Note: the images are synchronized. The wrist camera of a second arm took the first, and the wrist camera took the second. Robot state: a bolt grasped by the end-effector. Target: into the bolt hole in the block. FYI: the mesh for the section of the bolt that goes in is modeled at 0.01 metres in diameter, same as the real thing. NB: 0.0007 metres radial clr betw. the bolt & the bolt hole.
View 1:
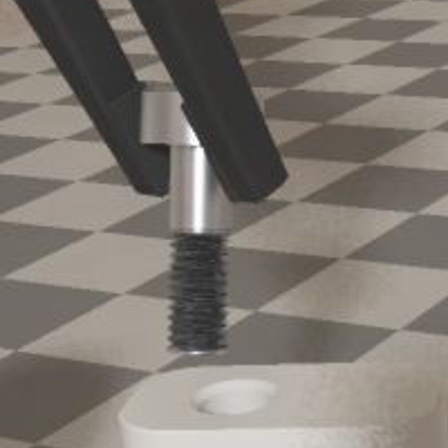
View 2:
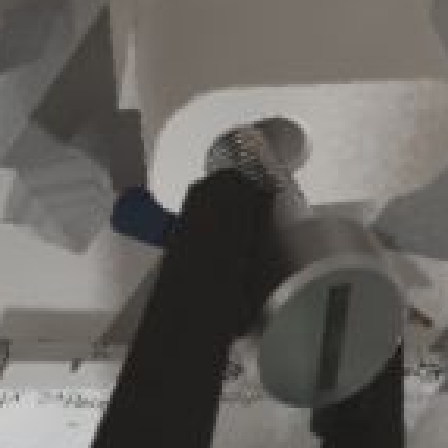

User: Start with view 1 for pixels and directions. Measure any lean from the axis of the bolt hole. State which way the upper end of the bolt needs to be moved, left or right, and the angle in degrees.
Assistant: Left, 7 degrees
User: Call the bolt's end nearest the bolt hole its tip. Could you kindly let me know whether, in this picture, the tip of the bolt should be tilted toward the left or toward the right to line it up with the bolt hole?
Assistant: The tip should be tilted toward the right.
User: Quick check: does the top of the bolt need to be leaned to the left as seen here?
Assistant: Yes.
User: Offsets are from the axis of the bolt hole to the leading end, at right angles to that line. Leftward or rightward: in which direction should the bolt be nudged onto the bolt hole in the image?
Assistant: Rightward
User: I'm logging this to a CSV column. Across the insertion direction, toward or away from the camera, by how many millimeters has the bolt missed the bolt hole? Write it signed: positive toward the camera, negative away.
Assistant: -6.7
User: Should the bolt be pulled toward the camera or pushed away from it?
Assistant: pulled
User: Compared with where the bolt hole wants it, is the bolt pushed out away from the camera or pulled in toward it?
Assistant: Pushed out
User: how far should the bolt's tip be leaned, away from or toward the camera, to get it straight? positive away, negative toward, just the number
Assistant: +14°
